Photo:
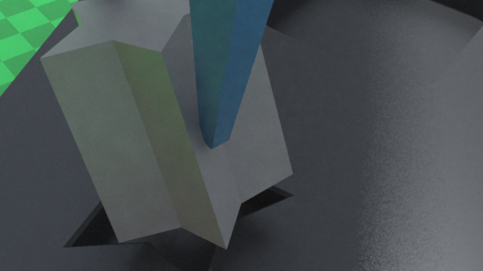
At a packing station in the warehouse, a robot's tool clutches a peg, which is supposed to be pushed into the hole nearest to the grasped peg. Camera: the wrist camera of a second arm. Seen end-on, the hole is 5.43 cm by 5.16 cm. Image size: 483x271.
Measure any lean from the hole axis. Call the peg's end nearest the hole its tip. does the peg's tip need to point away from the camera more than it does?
yes
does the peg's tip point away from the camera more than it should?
no
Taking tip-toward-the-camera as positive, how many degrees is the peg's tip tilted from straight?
12 degrees
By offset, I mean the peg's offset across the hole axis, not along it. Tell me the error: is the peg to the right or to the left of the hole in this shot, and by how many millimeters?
To the right, 6.4 millimeters
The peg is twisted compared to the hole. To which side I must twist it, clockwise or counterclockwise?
Clockwise
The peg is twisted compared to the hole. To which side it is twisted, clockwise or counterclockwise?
Counterclockwise
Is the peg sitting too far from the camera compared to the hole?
No
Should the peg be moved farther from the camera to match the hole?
Yes
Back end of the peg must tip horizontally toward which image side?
Right
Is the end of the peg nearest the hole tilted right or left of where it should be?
right
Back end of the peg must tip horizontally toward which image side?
Right
